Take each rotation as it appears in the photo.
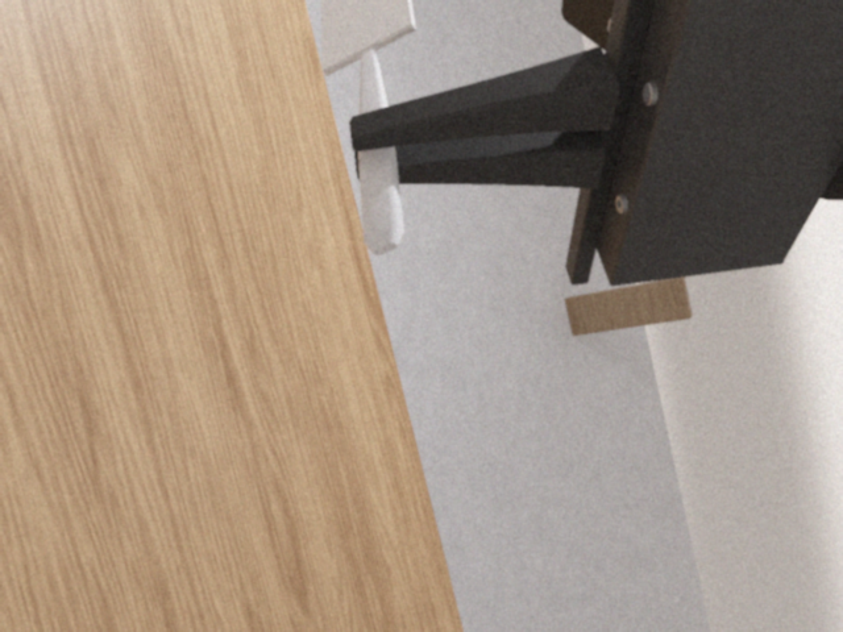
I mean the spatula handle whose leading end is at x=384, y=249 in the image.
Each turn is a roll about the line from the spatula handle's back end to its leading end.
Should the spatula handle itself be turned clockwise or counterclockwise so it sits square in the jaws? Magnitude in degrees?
24° clockwise
